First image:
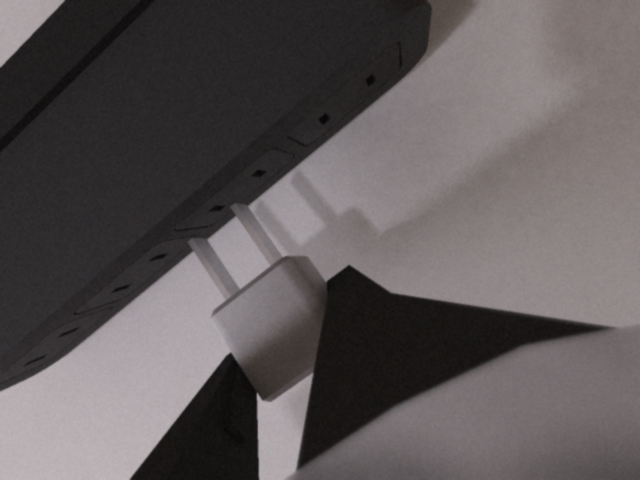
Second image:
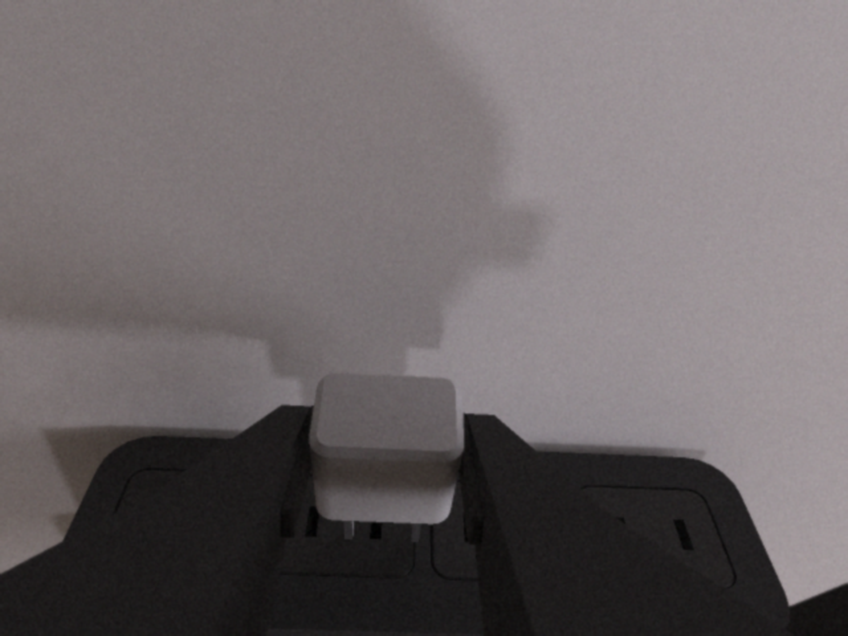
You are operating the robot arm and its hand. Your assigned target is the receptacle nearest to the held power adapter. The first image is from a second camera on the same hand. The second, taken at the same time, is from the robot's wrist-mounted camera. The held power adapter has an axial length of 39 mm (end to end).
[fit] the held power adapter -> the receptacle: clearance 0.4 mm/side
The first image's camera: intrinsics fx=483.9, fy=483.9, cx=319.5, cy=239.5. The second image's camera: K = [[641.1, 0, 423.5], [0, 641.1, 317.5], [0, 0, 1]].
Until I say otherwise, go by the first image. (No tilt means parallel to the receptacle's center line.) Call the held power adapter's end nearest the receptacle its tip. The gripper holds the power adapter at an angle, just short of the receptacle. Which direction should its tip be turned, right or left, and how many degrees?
Left, 2.5 degrees
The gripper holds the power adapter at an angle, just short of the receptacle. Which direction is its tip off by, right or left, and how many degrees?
Right, 2.5 degrees
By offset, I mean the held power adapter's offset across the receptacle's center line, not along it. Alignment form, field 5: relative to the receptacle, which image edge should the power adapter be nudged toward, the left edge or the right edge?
Right edge
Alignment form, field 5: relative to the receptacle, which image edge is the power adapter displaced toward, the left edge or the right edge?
Left edge
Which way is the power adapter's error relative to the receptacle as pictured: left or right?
Left
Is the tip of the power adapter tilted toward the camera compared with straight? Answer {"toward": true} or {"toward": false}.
{"toward": false}
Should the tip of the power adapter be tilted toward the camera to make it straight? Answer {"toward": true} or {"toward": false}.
{"toward": true}
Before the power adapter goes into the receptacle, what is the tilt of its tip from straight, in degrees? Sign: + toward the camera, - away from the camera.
-6.9°
